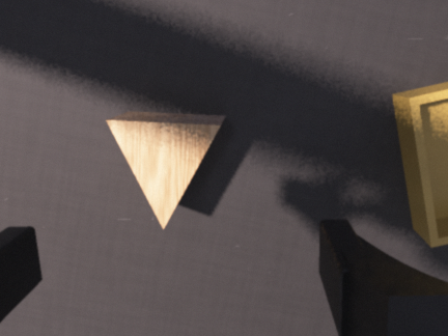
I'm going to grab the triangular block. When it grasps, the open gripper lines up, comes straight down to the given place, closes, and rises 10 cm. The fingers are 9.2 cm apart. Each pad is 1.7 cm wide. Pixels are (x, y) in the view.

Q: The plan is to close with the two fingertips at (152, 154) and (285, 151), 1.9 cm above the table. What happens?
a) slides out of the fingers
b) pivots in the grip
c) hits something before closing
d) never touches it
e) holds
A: c
